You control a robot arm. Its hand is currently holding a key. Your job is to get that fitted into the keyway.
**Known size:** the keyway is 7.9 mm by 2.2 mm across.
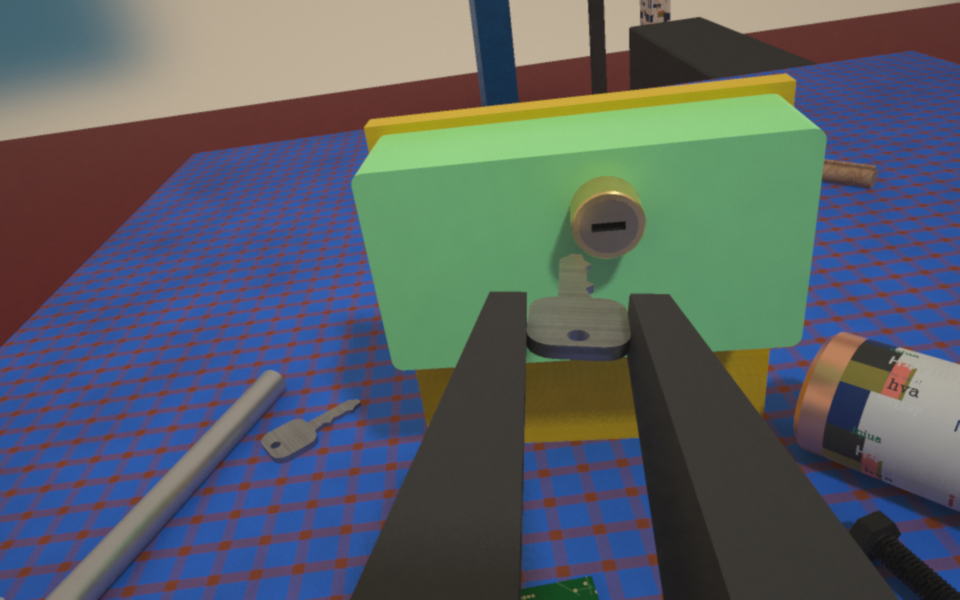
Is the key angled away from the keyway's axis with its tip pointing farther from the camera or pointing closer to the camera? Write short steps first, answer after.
If it were straight, the key would be seen about 27° from end-on
It's seen about 24° from end-on
Its back end leans 27 - 24 = 3° closer to the camera, so its tip points farther from the camera
Final answer: Farther
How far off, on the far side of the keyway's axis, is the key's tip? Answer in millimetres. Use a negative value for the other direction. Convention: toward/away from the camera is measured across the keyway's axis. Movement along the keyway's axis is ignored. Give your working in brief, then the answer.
Tip at (576,258), keyway at (608,226)
Gap along the axis ≈ 7.9 mm
Pushed straight in, it lands at (574,242)
Its miss has a component of 10.1 px farther from the camera
Scale that way ≈ 3.87 px/mm
Offset = 10.1 / 3.87 = 2.6 mm
Final answer: 2.6
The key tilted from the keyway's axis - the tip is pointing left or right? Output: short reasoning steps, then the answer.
Tip at (576,258)
30 mm back along its center line: (577,322)
If it were straight, that would be at (584,329)
The difference has a component of 5.3 px left
At about 5.37 px/mm, that's 5.3 / 5.37 = 1.0 mm
Its back end leans asin(1.0 / 30) = 2° that way, so its tip points right
Final answer: Right
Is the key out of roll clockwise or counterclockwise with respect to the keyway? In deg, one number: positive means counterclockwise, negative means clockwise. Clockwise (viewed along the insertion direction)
-6
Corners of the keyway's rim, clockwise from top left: (591,224), (625,221), (626,229), (591,232)
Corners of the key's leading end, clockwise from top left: (571,254), (581,254), (581,261), (571,261)
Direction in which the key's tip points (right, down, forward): [0.12, -0.46, 0.88]
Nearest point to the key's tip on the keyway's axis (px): (611,241)
